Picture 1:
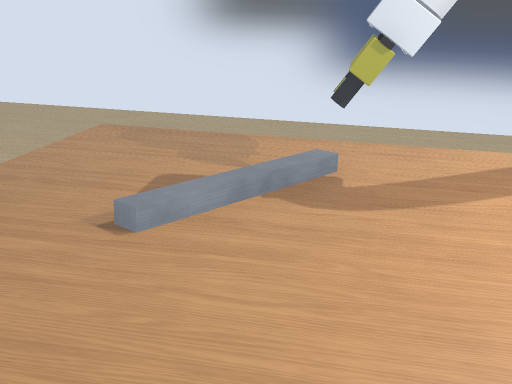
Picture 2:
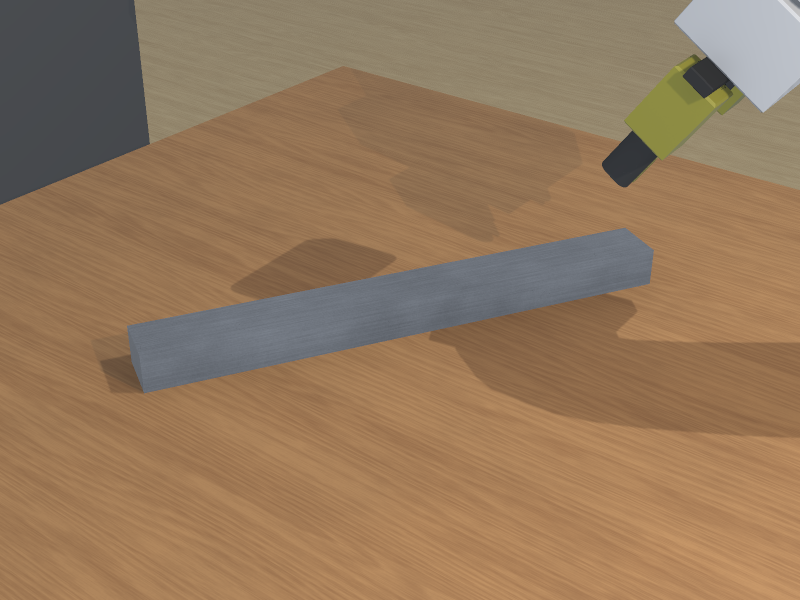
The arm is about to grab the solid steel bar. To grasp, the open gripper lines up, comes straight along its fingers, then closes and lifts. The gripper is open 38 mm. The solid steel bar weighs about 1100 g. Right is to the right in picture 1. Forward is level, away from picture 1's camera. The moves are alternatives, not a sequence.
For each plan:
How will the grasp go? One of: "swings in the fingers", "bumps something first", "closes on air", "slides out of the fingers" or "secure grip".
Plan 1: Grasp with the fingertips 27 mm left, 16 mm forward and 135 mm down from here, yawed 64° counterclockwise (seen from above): bumps something first
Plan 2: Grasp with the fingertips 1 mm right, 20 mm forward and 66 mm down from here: slides out of the fingers
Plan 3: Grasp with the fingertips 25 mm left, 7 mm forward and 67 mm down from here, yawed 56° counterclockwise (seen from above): swings in the fingers
